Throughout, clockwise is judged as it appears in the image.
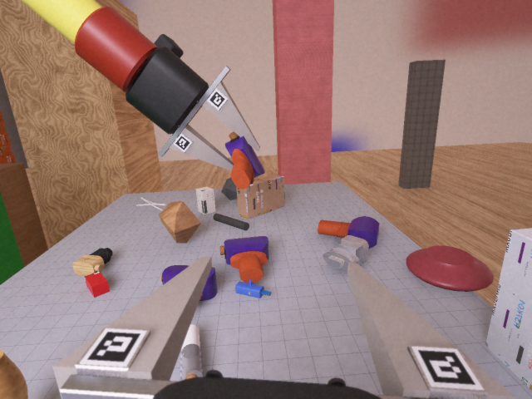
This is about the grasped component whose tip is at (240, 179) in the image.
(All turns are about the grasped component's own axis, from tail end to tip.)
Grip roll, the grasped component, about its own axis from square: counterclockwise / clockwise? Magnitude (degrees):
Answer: Clockwise, 21.1°

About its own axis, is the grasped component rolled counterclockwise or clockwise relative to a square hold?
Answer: Clockwise
